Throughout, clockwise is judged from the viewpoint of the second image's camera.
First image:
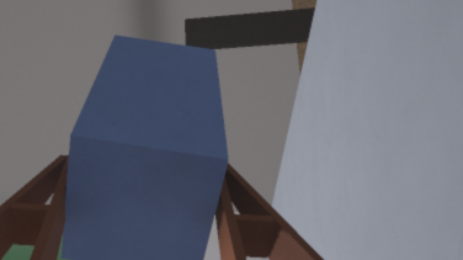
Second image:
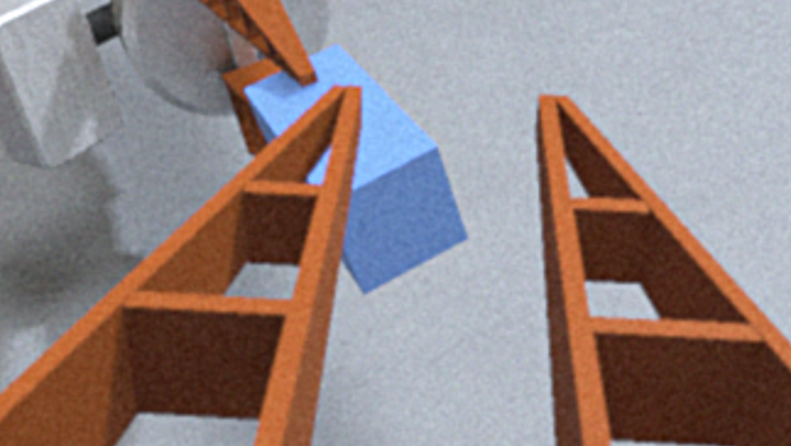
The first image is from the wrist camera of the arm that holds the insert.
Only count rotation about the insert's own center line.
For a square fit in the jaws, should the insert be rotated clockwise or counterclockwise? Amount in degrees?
Clockwise, 5 degrees
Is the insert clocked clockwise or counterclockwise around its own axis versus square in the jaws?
Counterclockwise
